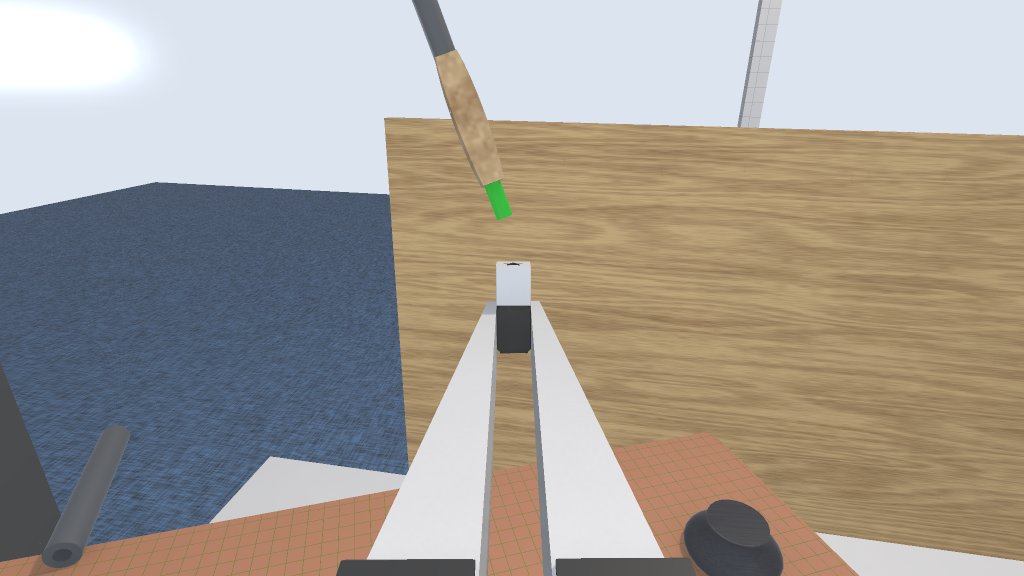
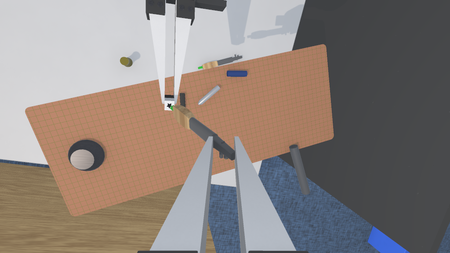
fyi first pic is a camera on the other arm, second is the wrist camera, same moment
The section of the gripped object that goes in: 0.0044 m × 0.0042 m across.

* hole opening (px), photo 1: (513, 264)
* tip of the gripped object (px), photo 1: (505, 217)
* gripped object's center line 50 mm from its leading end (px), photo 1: (432, 22)
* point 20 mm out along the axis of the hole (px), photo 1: (512, 188)
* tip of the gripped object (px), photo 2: (172, 107)
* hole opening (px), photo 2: (169, 105)
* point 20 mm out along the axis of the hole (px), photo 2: (169, 112)
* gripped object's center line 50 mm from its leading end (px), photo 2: (197, 127)
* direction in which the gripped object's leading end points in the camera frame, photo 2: [-0.55, -0.36, 0.75]
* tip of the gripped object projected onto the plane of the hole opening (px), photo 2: (171, 103)
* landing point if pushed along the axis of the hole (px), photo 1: (505, 265)
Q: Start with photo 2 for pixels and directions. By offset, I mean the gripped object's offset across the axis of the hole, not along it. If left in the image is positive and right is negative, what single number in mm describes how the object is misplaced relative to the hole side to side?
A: -2.2 mm
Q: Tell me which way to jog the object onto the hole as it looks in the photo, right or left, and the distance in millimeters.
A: Left, 2.2 millimeters
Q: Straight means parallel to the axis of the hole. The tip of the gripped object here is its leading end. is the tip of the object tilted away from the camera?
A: no
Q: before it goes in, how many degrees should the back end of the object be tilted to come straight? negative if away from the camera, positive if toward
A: +2°
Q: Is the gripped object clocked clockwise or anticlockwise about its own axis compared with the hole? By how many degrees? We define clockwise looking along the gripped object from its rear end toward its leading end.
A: Can't tell exactly from this view: probably between 29° clockwise and 24° anticlockwise. A closer look or another angle would help.
